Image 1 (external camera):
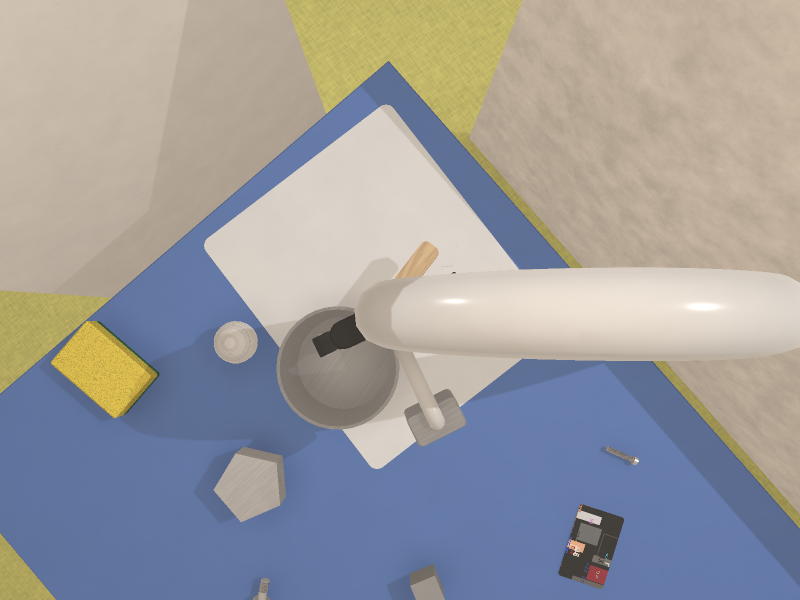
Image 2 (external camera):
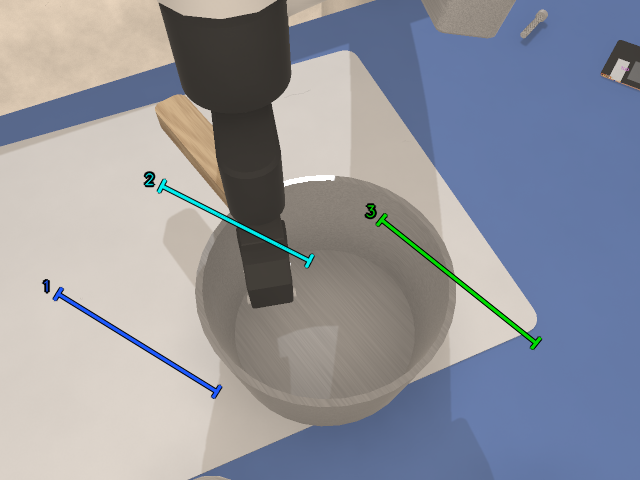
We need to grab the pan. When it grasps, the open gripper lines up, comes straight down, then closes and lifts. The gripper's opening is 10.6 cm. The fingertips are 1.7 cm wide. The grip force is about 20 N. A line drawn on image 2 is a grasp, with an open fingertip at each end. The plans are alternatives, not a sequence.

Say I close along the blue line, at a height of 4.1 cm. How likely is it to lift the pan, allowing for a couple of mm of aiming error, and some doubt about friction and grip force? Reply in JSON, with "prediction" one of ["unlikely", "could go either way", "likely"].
{"prediction": "unlikely"}

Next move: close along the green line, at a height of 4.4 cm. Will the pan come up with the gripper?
No

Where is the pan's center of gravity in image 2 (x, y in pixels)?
[318, 303]
